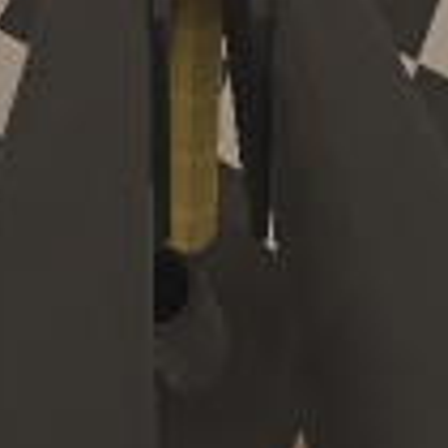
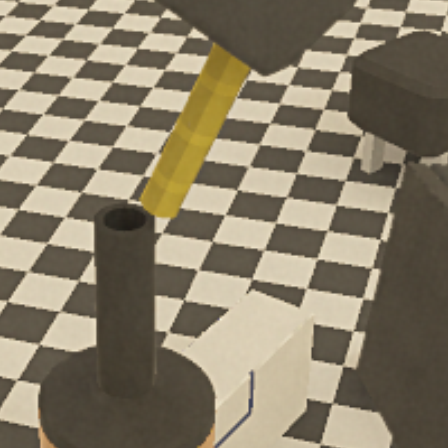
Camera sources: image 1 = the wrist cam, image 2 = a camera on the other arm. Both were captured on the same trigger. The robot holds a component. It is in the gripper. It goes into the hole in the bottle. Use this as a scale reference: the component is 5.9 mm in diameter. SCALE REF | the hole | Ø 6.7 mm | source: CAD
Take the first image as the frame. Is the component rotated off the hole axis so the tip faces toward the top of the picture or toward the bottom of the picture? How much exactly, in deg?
20.3° down
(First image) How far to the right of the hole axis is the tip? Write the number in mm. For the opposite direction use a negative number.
3.7
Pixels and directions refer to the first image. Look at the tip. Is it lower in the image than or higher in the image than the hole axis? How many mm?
4.4 mm higher
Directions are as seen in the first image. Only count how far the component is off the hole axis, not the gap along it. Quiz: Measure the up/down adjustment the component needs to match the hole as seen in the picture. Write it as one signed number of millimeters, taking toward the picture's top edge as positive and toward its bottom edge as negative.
-4.4 mm
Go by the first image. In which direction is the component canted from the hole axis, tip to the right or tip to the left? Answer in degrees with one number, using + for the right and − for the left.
-7.6
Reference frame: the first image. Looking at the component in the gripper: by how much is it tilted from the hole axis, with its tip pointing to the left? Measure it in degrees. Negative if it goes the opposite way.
7.6
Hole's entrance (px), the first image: (159, 284)
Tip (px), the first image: (188, 224)
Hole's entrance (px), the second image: (124, 219)
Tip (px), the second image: (159, 205)
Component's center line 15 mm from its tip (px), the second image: (199, 123)
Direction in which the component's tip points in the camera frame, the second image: [-0.32, 0.74, 0.59]
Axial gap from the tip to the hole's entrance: 4.0 mm
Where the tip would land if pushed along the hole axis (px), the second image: (158, 228)
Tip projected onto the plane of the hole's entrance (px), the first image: (192, 234)
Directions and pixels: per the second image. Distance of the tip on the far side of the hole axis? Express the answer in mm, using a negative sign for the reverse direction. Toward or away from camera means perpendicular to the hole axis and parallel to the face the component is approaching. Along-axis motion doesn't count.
-2.7
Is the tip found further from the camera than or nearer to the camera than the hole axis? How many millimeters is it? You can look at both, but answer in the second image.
2.7 mm nearer
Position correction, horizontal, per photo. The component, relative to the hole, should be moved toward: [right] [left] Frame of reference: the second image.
Left
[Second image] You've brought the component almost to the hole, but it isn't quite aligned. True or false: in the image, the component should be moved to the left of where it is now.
True
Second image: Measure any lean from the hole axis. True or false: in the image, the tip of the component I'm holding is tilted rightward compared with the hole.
False
